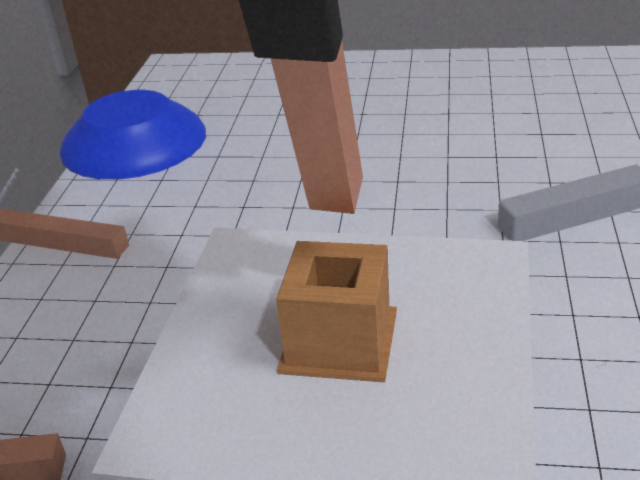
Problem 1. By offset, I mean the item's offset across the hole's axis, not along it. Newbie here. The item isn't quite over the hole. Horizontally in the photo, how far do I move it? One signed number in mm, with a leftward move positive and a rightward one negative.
+2.5 mm
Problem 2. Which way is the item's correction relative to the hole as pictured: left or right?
Left
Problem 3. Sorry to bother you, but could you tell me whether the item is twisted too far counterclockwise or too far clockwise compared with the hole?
Clockwise
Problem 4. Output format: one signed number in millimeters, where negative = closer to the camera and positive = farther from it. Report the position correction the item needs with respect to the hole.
-11.2
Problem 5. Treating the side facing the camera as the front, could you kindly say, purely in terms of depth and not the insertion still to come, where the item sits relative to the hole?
Behind it
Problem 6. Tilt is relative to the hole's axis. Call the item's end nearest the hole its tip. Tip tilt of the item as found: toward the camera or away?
As found, the tip is tilted 22° away from the camera.
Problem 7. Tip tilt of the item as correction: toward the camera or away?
As correction, the tip should be tilted 22° toward the camera.
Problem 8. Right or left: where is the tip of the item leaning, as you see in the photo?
right
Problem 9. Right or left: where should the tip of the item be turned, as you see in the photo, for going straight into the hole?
left
